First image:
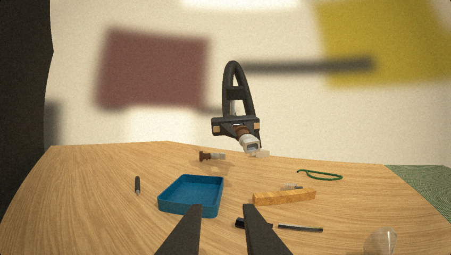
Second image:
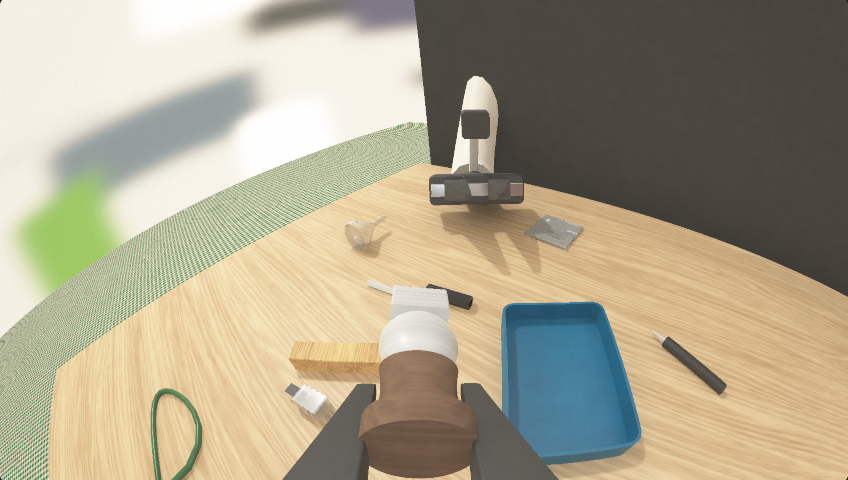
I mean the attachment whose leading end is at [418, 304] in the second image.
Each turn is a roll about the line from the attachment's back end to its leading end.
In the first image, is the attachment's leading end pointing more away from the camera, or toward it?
toward

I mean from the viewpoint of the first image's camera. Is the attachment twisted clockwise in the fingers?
no
